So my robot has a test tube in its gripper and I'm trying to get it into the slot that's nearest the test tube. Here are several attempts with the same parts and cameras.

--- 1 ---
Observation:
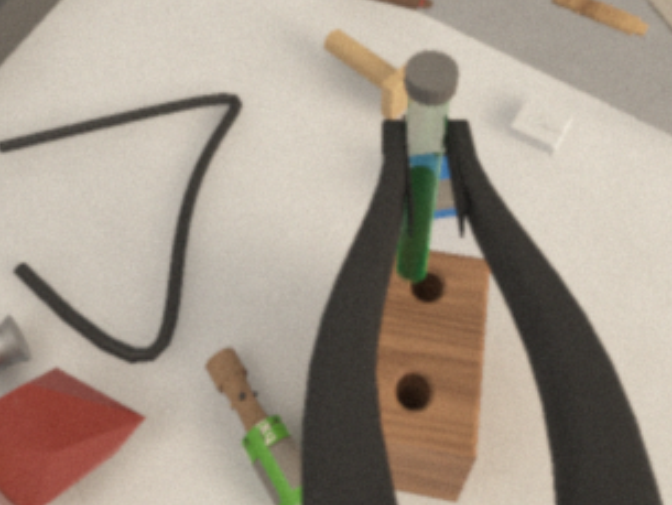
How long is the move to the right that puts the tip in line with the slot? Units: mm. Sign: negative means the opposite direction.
6
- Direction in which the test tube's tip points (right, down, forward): [0.00, 0.67, 0.74]

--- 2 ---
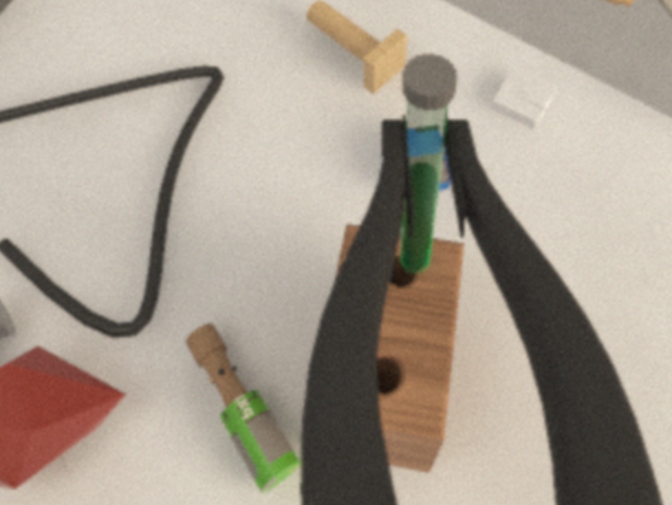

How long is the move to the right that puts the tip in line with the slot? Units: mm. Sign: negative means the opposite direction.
-5
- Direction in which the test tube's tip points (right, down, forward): [0.02, 0.63, 0.77]
